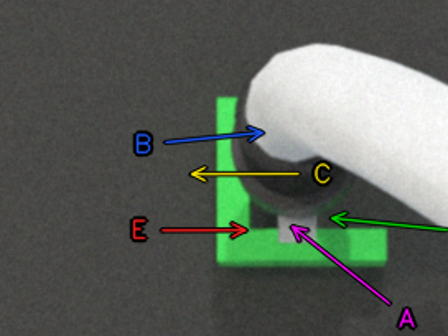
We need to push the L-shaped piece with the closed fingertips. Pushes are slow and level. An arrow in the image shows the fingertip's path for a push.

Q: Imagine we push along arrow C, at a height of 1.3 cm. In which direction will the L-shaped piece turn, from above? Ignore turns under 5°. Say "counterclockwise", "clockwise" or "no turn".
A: counterclockwise
